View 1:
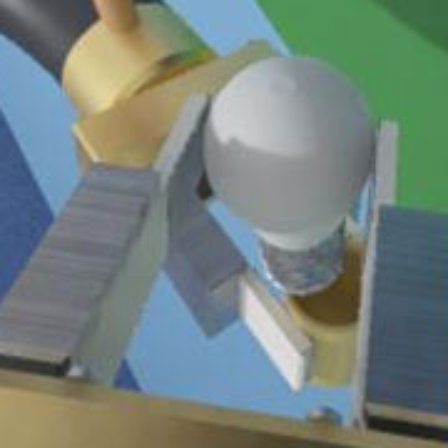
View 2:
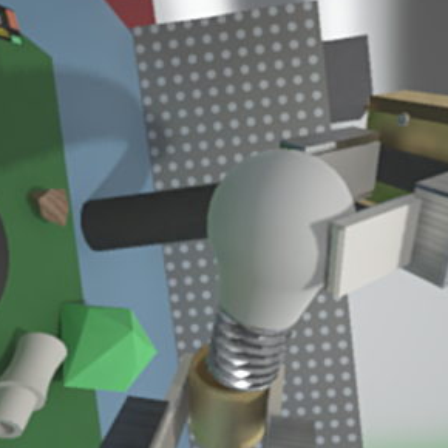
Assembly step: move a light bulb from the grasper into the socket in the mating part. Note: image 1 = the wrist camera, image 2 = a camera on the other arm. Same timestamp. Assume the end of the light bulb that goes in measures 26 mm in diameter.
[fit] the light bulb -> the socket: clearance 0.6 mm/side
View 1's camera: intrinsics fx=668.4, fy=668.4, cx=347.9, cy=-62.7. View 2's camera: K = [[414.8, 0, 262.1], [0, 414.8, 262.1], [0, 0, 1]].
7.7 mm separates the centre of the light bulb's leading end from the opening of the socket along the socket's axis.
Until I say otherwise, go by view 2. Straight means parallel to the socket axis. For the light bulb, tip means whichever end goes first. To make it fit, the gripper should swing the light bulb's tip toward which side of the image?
Right
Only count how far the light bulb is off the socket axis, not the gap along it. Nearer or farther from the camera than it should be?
nearer
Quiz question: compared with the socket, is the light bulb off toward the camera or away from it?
Toward it
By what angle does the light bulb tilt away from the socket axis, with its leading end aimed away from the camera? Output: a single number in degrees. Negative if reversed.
0
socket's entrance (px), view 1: x=335, y=280
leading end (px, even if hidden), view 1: x=304, y=252
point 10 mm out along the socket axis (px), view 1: x=338, y=259
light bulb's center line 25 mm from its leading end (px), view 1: x=298, y=205
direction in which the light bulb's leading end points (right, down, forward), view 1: [0.03, 0.80, 0.60]
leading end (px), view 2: x=242, y=365
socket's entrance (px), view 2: x=231, y=364
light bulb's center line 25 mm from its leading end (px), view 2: x=258, y=306
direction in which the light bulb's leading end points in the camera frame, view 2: [-0.23, 0.87, 0.44]
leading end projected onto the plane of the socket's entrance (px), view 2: x=241, y=382
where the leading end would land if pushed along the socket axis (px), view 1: x=303, y=268
